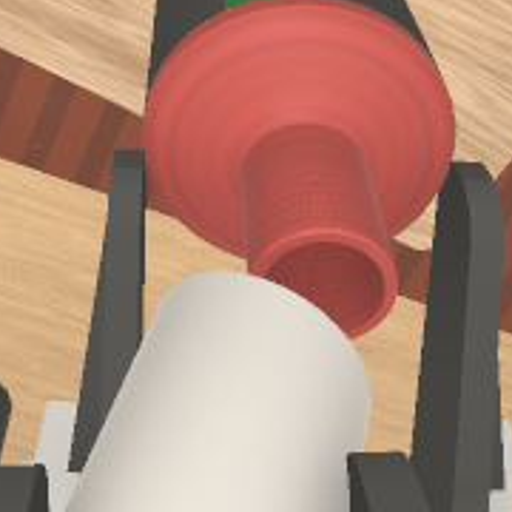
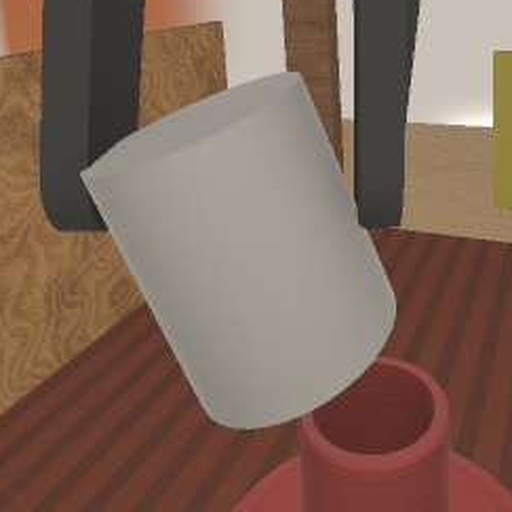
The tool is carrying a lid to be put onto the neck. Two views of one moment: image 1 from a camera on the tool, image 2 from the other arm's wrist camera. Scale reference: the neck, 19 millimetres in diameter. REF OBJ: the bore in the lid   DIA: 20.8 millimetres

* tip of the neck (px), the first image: (323, 290)
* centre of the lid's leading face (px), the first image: (259, 359)
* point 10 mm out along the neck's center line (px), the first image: (336, 366)
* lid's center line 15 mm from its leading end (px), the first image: (216, 497)
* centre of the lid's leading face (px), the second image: (299, 340)
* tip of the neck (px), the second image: (373, 404)
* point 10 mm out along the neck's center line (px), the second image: (371, 332)
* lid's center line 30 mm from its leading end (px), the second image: (196, 121)
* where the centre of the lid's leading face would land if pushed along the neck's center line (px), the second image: (303, 407)
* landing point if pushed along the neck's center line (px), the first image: (253, 289)

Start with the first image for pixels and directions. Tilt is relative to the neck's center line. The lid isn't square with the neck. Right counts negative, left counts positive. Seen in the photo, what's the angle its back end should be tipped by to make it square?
-20°

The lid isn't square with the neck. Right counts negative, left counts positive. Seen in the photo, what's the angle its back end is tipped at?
20°
